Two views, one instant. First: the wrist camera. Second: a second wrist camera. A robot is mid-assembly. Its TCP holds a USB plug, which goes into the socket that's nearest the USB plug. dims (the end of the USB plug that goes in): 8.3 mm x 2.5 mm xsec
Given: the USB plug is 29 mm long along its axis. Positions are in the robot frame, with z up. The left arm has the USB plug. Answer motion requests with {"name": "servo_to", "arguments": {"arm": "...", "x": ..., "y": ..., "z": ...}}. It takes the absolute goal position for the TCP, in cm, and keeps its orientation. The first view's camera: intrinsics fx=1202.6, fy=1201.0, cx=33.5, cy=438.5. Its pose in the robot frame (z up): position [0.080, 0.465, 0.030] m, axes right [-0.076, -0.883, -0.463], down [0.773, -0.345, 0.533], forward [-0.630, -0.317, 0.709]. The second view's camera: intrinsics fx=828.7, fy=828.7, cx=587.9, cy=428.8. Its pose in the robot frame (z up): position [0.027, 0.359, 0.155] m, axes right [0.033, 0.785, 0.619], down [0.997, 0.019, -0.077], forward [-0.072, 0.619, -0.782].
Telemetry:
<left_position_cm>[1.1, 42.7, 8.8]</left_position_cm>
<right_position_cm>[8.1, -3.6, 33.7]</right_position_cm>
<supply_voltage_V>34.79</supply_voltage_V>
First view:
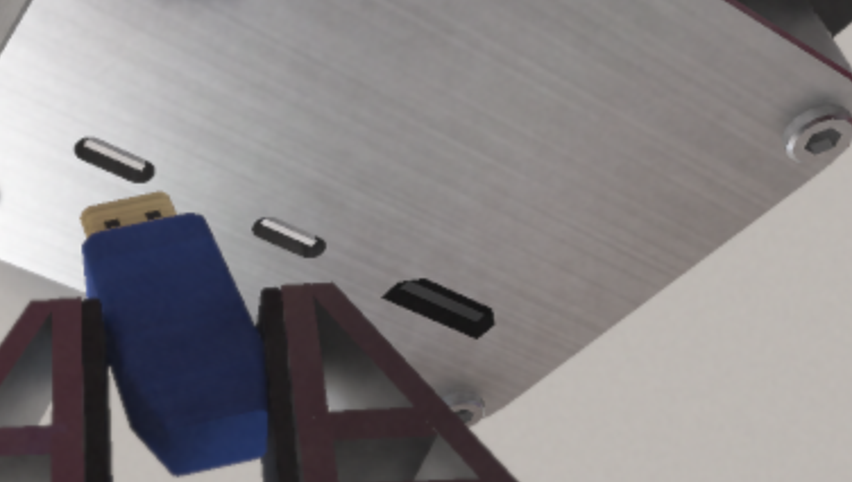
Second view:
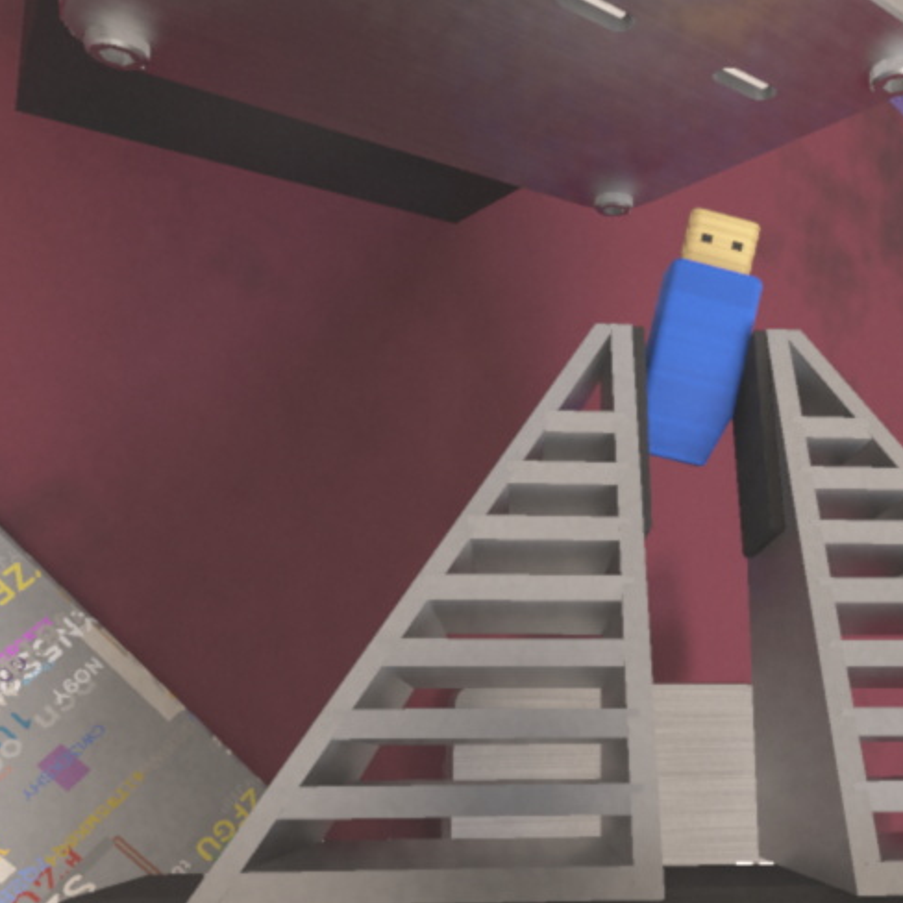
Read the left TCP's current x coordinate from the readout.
1.1 cm
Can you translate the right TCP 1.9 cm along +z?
{"name": "servo_to", "arguments": {"arm": "right", "x": 8.1, "y": -3.6, "z": 35.6}}
